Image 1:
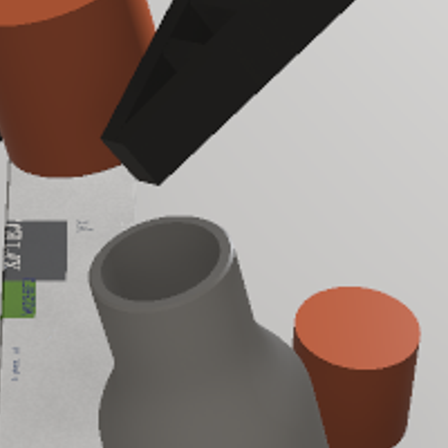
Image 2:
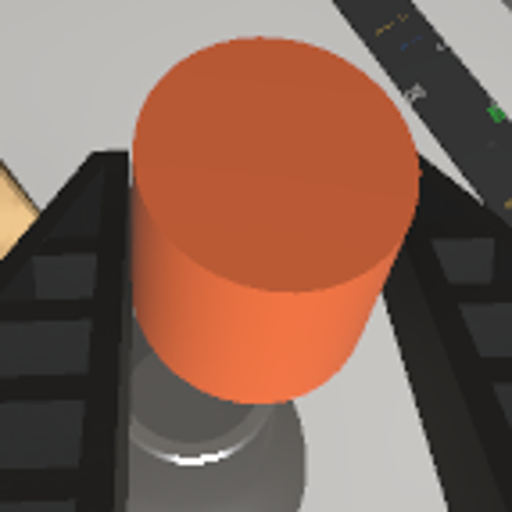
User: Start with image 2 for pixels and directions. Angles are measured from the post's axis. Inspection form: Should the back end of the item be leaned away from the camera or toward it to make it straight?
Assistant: The back end should be leaned 2° away from the camera.

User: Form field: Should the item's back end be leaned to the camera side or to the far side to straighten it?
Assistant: The back end should be leaned 2° to the far side.

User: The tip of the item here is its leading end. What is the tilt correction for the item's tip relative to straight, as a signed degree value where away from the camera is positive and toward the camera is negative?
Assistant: -2°

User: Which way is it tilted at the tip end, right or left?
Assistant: left

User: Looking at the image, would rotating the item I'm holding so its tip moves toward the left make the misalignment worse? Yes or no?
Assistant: Yes

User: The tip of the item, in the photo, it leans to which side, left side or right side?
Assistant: left

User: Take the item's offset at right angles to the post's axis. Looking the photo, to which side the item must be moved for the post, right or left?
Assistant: Left
